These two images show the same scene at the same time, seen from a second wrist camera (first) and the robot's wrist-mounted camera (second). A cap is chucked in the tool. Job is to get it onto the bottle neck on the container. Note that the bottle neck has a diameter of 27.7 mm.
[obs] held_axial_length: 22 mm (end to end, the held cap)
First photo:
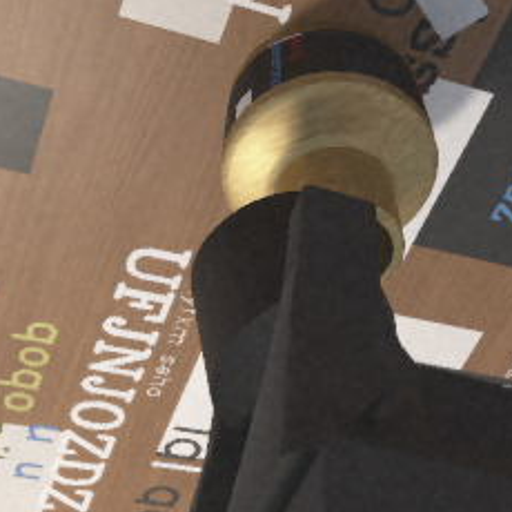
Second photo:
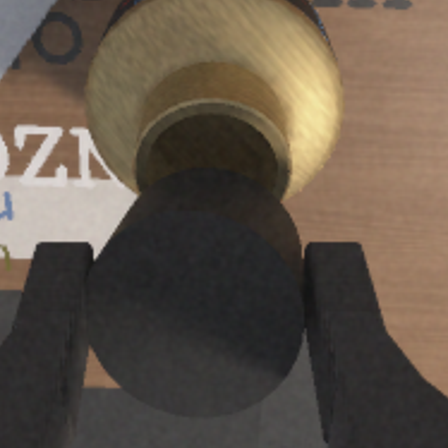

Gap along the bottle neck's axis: 4.6 mm
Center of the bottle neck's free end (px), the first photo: (339, 254)
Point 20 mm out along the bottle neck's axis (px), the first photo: (348, 347)
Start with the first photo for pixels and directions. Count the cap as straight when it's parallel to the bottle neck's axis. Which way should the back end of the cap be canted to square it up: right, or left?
It should be canted left.
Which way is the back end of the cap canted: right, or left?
It's canted right.
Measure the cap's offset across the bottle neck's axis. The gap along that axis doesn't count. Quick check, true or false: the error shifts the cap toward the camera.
True
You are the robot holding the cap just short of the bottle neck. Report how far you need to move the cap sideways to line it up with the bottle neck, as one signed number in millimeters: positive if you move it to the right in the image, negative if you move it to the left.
+13.2 mm
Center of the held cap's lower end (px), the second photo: (208, 256)
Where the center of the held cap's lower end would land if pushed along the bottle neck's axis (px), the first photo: (274, 239)
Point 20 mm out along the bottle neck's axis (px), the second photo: (209, 243)
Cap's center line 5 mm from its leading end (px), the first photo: (280, 279)
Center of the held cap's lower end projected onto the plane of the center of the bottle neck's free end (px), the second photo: (209, 240)
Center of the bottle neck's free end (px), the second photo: (211, 172)
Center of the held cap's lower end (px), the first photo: (273, 258)
